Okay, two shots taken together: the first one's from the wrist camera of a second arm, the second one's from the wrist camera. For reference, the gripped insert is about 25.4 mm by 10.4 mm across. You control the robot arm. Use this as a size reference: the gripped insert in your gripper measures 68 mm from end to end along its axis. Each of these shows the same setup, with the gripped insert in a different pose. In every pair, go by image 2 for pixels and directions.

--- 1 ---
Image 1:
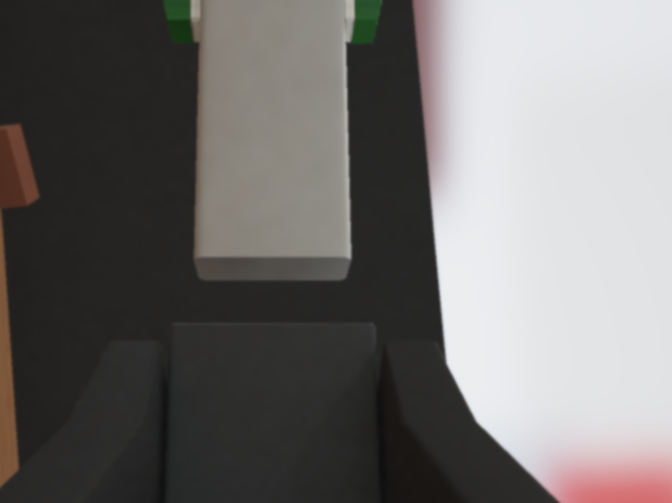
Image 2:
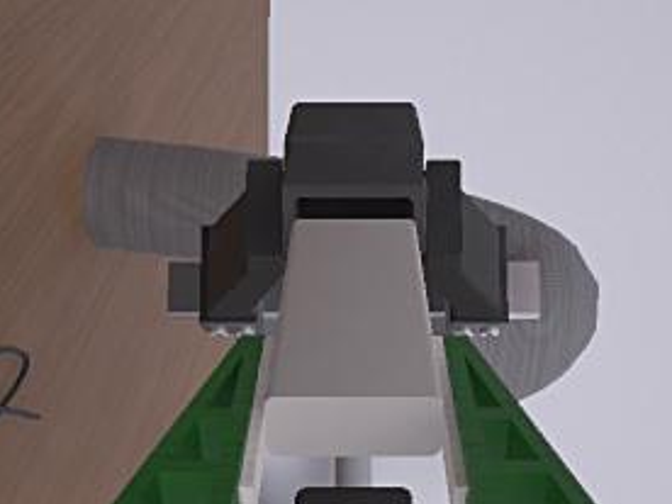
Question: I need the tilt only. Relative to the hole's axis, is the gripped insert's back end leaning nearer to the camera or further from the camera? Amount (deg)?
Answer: 0°
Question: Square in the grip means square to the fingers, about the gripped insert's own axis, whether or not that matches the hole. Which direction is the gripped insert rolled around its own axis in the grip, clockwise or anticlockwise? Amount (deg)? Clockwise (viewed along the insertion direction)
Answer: 0°
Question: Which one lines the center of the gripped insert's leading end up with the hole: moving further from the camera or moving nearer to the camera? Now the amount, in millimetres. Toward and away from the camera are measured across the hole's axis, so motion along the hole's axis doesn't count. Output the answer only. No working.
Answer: 0 mm
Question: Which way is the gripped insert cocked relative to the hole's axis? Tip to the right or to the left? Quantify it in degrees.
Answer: 0°
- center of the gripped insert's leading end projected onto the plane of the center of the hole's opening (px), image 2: x=353, y=221

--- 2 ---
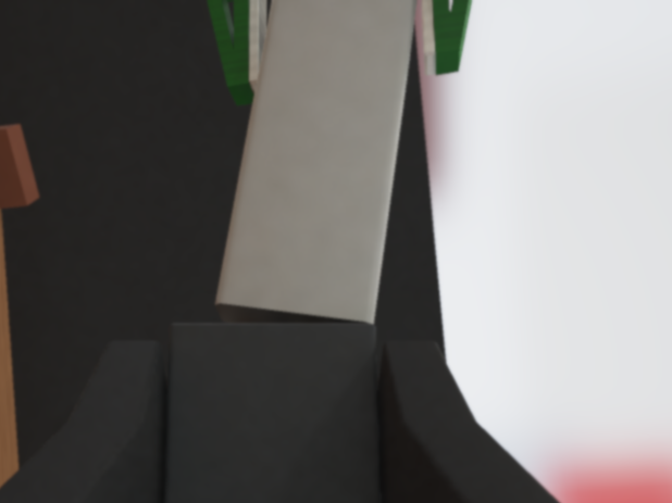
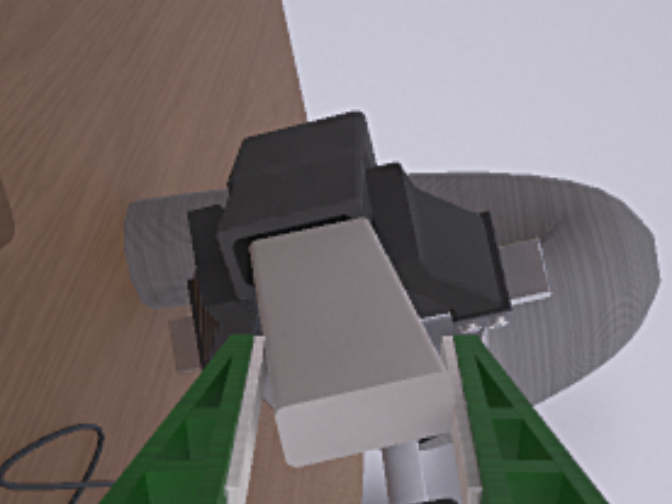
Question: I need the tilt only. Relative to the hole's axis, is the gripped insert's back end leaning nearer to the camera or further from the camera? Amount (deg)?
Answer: nearer, 4°
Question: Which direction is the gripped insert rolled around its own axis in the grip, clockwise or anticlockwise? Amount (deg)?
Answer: anticlockwise, 10°
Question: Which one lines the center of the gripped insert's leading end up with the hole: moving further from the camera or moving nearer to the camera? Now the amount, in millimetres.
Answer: further, 1 mm
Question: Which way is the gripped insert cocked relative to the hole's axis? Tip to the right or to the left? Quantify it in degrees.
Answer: left, 8°
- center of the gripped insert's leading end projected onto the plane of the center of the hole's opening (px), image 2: x=313, y=247

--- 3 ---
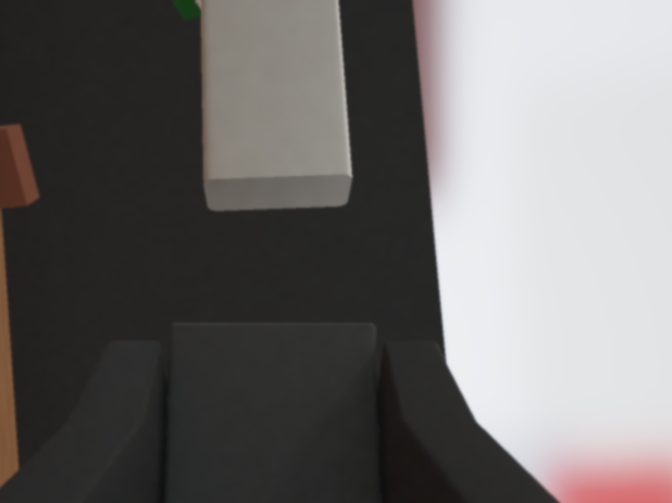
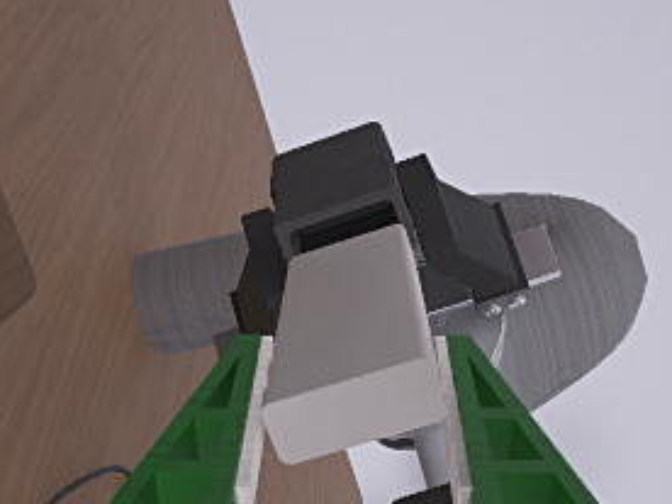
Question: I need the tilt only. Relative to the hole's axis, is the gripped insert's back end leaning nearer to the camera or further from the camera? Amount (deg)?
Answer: nearer, 3°
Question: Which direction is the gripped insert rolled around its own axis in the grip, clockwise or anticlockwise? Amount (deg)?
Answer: anticlockwise, 18°
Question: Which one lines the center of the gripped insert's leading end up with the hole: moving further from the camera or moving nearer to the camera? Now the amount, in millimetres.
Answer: further, 3 mm
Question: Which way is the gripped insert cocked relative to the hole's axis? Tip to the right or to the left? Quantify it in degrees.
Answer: right, 3°
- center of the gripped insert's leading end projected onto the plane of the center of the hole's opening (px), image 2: x=345, y=223

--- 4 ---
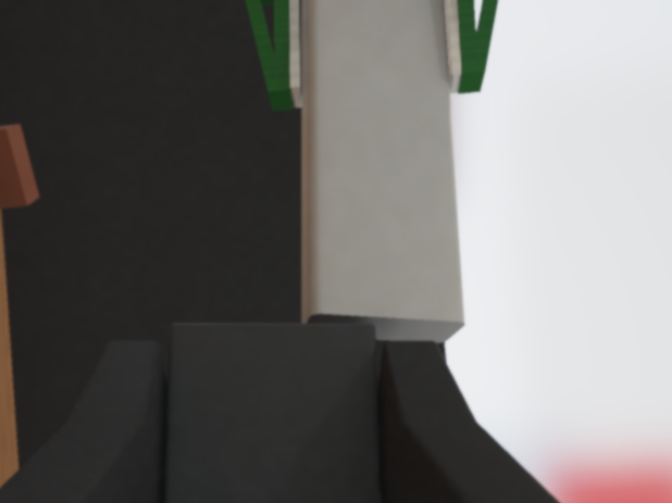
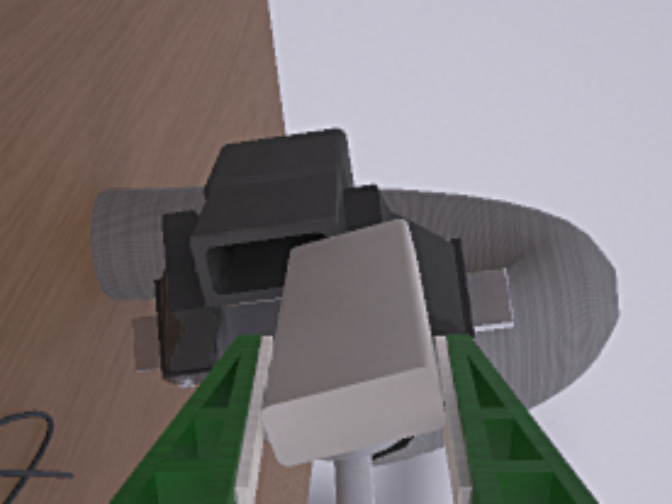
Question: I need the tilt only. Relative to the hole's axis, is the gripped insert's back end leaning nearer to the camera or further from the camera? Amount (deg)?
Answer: nearer, 3°
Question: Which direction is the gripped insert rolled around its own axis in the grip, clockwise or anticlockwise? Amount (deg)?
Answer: anticlockwise, 16°
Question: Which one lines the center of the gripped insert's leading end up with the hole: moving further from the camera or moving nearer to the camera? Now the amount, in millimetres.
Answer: further, 5 mm
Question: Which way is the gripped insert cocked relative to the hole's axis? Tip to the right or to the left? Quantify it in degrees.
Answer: 0°
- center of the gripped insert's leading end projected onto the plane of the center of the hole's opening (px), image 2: x=353, y=253
